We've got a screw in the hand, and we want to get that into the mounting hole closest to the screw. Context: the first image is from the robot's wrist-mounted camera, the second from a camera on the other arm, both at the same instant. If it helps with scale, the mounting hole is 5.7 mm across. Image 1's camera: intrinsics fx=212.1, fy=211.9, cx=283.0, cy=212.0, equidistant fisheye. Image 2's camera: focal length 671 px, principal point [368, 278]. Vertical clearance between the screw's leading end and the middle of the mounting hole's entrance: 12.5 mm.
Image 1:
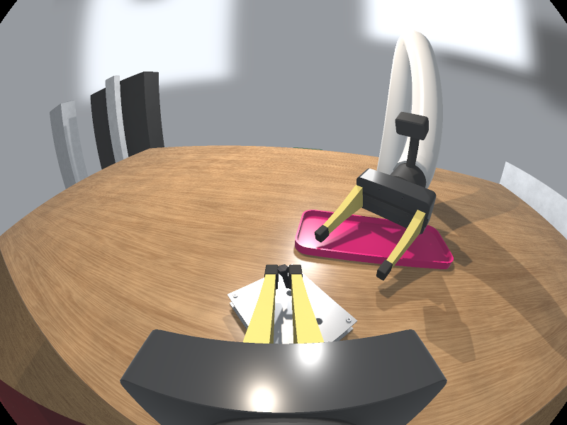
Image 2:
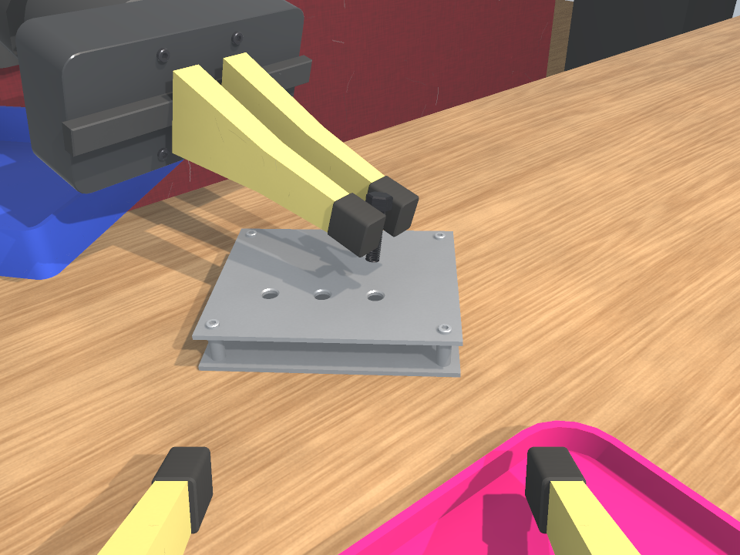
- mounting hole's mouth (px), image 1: [290, 293]
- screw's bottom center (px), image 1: [288, 286]
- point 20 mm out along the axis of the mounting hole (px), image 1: [291, 278]
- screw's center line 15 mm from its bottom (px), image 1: [284, 274]
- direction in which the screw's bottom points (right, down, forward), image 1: [0.21, 0.84, 0.51]
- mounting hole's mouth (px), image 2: [375, 295]
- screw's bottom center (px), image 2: [372, 260]
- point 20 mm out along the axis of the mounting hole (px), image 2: [374, 245]
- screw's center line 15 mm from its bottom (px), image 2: [377, 218]
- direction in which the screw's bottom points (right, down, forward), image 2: [-0.11, 0.93, 0.37]
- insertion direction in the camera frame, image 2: [0.02, 0.84, 0.54]
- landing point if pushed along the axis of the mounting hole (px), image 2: [372, 290]
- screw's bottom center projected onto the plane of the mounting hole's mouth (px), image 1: [287, 295]
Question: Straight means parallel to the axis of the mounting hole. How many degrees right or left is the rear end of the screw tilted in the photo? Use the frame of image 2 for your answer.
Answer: 7° right.
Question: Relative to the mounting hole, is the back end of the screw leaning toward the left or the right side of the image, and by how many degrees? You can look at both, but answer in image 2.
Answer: Toward the right side, 7 degrees
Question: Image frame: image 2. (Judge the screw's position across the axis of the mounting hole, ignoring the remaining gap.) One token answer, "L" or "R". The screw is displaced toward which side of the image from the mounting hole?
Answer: L
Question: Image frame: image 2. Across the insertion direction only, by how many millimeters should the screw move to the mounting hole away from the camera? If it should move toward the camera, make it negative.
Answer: -3.3 mm
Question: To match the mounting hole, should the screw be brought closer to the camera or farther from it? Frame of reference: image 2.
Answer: Closer
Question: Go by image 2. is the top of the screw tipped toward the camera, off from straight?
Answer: no
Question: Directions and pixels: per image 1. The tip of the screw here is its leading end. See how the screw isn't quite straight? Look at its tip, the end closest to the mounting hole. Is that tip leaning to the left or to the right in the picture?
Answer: Right
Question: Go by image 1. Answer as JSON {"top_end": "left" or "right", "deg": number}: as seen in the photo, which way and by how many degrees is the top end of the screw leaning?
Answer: {"top_end": "left", "deg": 13}
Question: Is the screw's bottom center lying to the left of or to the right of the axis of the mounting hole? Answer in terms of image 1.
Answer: left
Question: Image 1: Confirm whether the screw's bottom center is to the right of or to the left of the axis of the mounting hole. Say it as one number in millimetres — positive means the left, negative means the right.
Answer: 1.8
